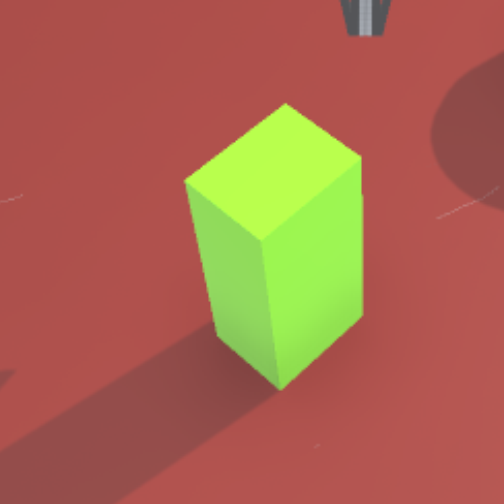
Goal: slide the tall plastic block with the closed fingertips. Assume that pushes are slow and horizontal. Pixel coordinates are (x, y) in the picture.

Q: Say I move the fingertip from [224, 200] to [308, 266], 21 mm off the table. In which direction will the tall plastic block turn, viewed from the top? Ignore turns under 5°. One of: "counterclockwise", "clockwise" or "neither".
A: clockwise
